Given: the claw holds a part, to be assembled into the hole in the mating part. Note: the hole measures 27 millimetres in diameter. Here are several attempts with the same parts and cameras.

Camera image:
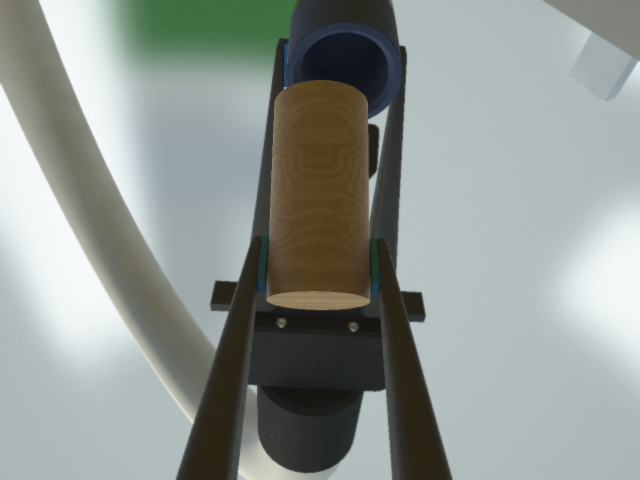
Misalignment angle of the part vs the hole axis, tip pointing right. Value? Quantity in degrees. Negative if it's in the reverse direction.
+1
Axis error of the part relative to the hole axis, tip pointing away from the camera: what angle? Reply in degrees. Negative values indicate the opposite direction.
-24
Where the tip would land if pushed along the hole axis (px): (321, 77)

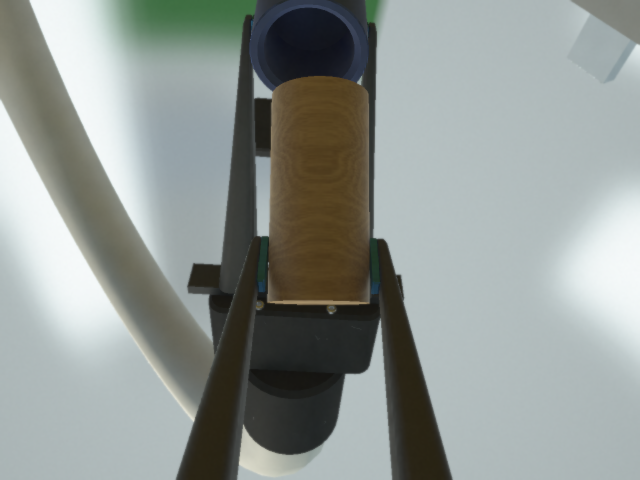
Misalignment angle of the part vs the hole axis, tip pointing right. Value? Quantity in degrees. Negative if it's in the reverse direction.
-1
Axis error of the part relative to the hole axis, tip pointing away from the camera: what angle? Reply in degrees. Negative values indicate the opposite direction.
-30
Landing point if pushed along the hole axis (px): (321, 58)

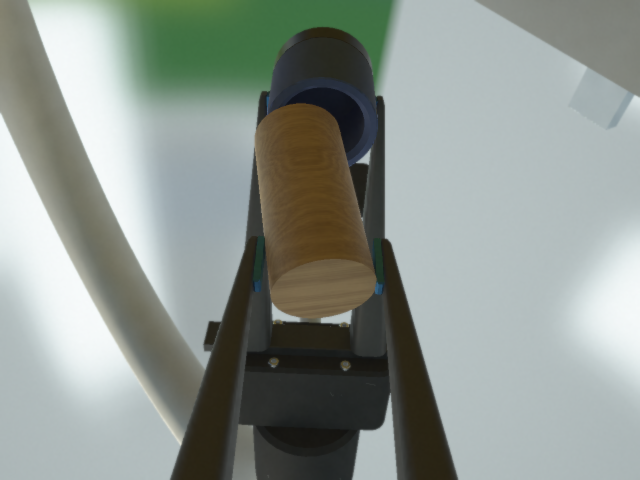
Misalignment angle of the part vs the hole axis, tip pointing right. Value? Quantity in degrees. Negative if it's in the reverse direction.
-9
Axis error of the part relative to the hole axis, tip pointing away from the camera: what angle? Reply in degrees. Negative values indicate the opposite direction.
-6
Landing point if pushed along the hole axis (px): (297, 129)

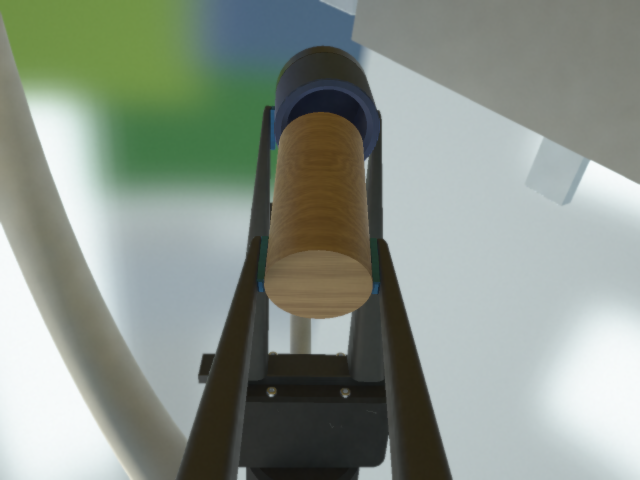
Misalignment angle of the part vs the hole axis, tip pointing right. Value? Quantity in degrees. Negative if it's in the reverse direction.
+5
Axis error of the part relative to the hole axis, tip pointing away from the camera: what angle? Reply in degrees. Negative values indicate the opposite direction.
-9
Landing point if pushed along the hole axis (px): (319, 132)

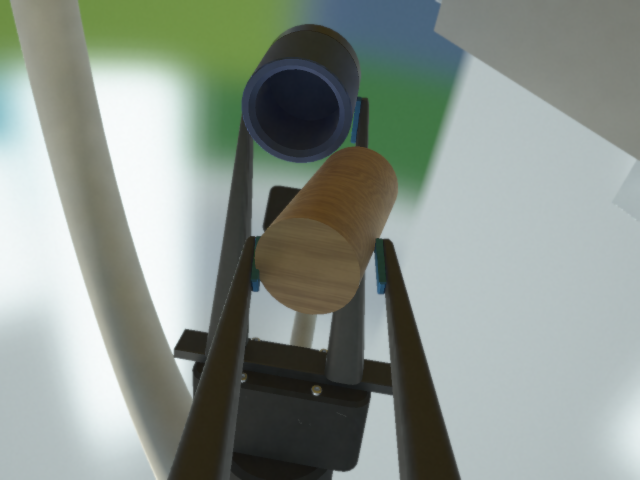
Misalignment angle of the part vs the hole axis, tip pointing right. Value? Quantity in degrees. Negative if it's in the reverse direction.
+10
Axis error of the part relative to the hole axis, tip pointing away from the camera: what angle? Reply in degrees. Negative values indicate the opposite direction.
+8
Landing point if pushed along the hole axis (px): (358, 179)

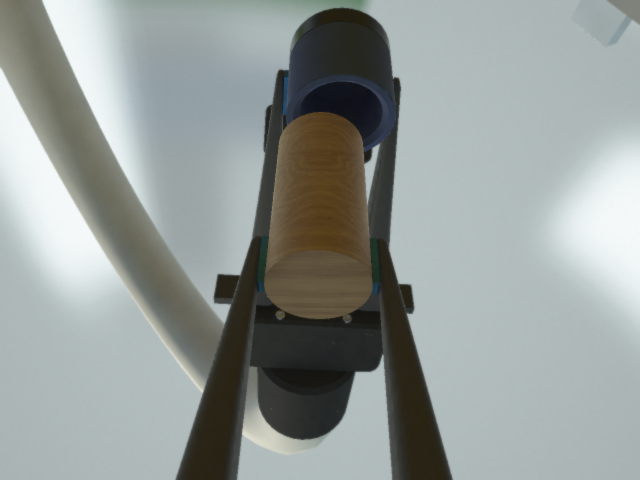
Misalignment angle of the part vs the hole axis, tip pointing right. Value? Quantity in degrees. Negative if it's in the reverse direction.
0
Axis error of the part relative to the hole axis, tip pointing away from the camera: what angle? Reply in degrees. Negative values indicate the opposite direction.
+10
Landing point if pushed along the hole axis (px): (321, 125)

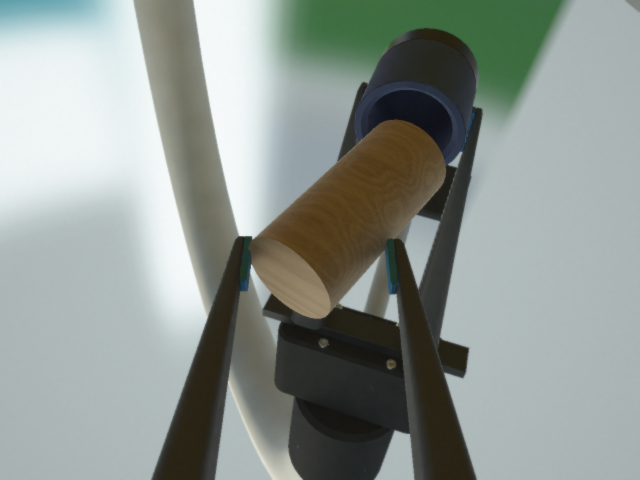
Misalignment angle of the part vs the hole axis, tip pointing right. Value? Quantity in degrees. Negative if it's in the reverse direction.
+19
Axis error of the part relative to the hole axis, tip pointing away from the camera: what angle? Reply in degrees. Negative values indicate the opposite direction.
-5
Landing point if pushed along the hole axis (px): (413, 135)

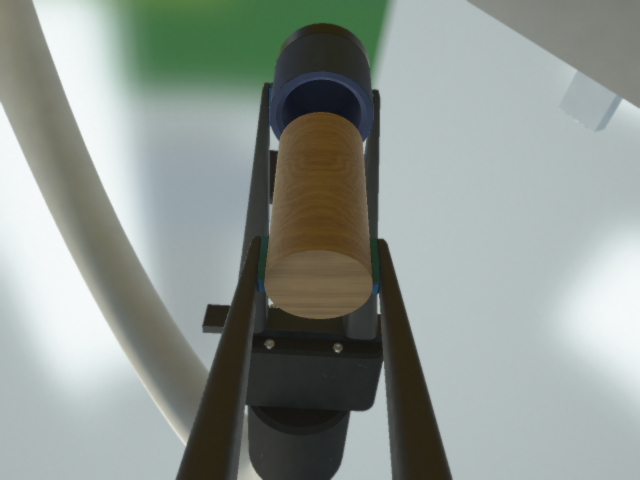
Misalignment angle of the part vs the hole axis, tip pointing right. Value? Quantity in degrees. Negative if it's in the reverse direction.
0
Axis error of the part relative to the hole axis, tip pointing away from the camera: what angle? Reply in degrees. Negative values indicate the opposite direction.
0
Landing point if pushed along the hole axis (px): (321, 118)
